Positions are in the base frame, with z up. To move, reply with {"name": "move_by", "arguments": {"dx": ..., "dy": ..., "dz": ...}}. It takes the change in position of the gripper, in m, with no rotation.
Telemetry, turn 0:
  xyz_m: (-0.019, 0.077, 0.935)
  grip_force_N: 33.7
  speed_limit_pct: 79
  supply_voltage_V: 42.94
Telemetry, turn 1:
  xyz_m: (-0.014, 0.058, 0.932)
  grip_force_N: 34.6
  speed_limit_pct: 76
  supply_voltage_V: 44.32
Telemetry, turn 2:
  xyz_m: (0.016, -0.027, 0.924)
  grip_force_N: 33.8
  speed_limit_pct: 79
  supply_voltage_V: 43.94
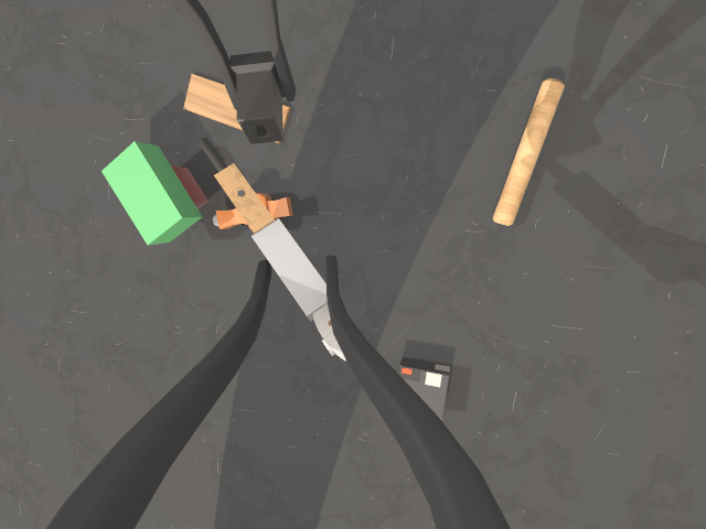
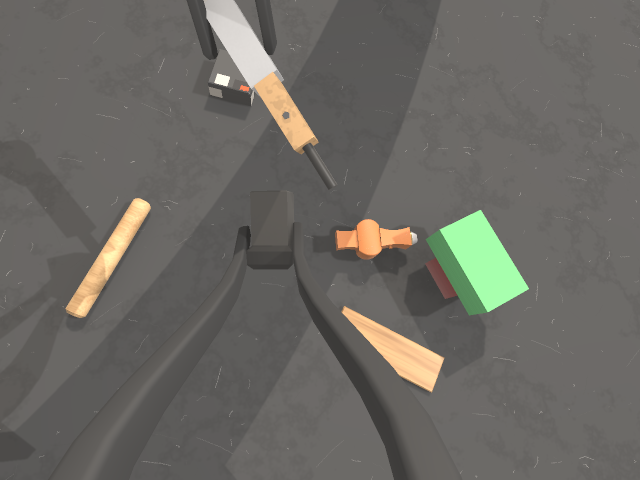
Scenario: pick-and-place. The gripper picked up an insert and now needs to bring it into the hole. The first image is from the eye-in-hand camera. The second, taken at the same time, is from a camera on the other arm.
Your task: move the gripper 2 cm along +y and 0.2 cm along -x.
{"name": "move_by", "arguments": {"dx": -0.002, "dy": 0.020, "dz": 0.000}}
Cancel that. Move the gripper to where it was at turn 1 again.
{"name": "move_by", "arguments": {"dx": -0.030, "dy": 0.085, "dz": 0.008}}
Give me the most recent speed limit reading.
79%
